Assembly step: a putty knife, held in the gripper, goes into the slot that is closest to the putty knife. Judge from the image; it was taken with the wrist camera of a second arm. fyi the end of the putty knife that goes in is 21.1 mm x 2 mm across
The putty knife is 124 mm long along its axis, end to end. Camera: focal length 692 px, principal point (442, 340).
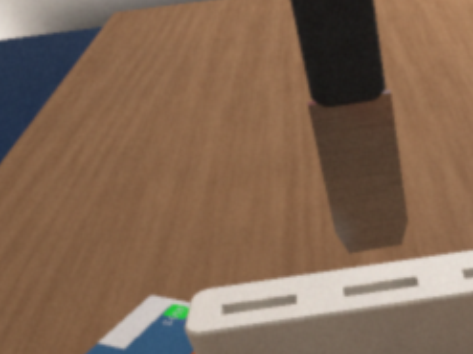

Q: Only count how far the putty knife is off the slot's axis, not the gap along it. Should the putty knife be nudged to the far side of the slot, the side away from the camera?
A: Yes
